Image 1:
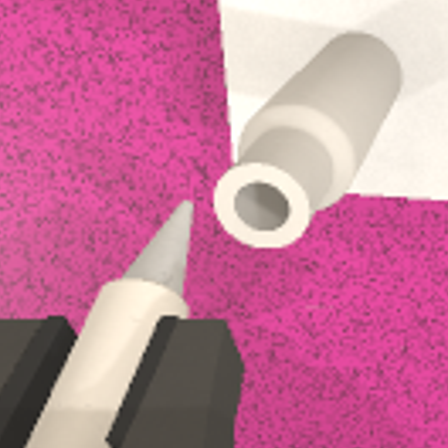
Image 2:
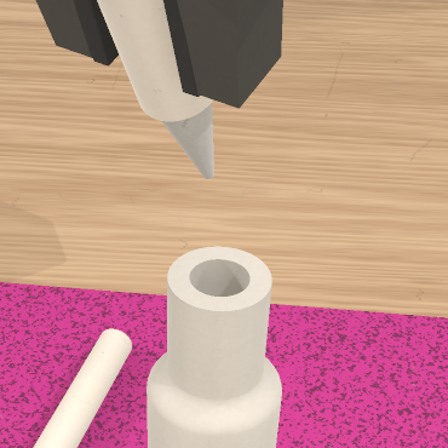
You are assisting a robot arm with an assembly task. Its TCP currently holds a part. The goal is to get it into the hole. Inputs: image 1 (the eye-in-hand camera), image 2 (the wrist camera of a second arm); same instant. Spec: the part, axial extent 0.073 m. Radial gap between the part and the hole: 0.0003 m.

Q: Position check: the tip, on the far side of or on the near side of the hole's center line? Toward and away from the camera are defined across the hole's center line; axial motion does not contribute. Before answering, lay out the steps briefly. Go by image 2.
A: Image 2: tip at (208, 174), hole at (219, 277)
Image 1: tip at (187, 204), hole at (262, 207)
Let g be the gap along the axis, d the offset away from image 2's camera, and s the offset to the right in image 2
s ≈ -2.2 mm
In image 2 it looks 14.4 mm out along the axis: 0.79 g + 0.61 d + 0.01 s = 14.4
In image 1 it looks -8.4 mm across the axis (right is positive): -0.94 d + 0.34 s = -8.4
Solving: g = 12.0 mm, d = 8.1 mm
Answer: far side

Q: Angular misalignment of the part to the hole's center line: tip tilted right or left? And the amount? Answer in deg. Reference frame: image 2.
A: 14 deg right

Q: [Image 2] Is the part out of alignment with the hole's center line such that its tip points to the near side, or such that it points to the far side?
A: far side
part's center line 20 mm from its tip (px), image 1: (137, 320)
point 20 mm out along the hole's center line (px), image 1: (218, 266)
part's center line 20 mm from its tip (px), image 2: (173, 74)
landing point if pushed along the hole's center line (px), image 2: (206, 243)
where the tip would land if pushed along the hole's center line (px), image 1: (216, 173)
